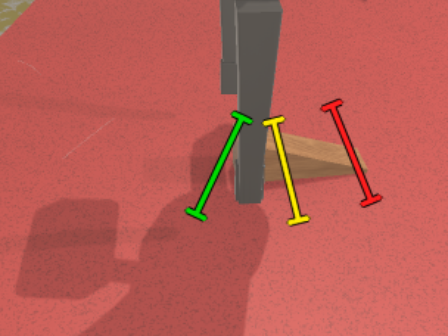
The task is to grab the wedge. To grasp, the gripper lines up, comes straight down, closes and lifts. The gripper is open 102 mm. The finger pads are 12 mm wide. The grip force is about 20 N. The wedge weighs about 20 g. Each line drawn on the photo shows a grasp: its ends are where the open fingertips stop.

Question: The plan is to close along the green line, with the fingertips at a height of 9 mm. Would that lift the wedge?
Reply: No
